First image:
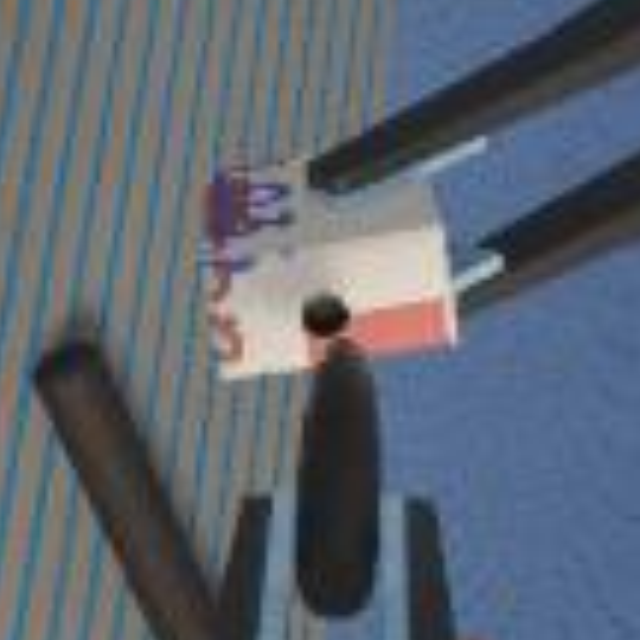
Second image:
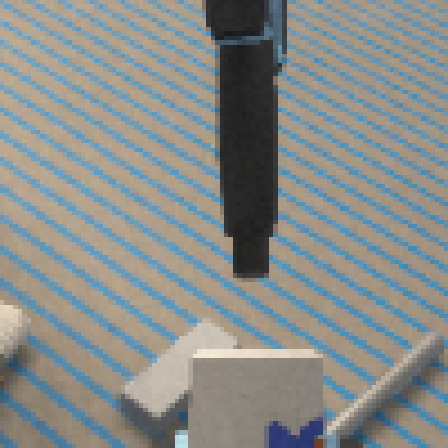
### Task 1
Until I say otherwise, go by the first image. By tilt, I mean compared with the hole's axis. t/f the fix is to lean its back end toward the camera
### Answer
true

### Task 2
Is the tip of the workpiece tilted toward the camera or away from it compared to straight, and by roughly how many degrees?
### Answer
Toward the camera, 2°

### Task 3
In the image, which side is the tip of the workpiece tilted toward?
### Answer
Right

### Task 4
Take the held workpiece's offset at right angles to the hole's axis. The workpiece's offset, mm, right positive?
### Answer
1.8 mm

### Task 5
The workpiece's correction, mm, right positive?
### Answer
-1.8 mm

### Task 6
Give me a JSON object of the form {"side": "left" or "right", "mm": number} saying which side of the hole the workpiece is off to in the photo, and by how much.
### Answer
{"side": "right", "mm": 1.8}
